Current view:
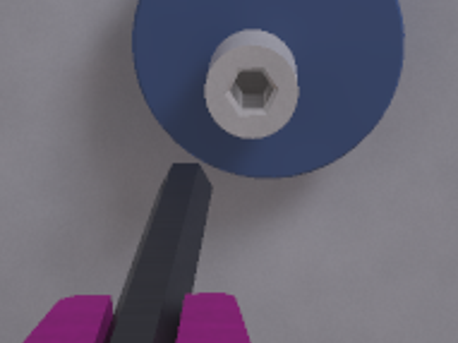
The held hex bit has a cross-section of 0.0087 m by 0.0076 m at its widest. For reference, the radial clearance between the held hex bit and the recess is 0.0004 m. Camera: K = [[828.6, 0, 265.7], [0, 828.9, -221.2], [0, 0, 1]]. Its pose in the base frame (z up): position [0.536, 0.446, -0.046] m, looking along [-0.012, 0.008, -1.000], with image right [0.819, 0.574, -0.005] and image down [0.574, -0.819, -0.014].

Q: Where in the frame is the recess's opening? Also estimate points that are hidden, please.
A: x=251, y=91

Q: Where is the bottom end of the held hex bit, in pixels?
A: x=186, y=186

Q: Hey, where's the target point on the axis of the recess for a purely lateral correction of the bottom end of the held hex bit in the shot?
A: x=245, y=192

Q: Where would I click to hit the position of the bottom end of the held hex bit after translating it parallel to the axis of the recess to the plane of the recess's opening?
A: x=207, y=87

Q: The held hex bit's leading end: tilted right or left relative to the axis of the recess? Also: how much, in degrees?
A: 1° right

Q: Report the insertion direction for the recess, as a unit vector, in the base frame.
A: [0.00, 0.00, -1.00]

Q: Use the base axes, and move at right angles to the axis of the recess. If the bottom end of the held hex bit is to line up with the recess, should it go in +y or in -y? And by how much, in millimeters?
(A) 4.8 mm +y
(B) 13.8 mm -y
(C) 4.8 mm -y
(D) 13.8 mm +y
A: A

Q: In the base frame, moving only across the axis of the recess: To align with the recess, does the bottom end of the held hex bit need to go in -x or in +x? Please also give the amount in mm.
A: 8.4 mm +x

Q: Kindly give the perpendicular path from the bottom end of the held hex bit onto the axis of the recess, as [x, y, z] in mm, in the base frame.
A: [8.4, 4.8, 0.0]

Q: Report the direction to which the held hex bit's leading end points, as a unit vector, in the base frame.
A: [0.06, -0.08, -1.00]

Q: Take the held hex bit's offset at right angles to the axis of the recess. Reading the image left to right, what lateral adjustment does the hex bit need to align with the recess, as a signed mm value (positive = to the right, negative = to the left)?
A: +9.6 mm

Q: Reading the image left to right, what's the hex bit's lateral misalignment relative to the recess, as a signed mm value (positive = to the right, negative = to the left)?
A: -9.6 mm

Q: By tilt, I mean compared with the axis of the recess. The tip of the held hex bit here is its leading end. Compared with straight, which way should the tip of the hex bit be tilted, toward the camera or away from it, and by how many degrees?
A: Toward the camera, 5°

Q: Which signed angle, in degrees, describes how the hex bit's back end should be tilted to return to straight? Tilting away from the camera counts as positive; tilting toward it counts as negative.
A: +5°

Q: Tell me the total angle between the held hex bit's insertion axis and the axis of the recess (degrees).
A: 6
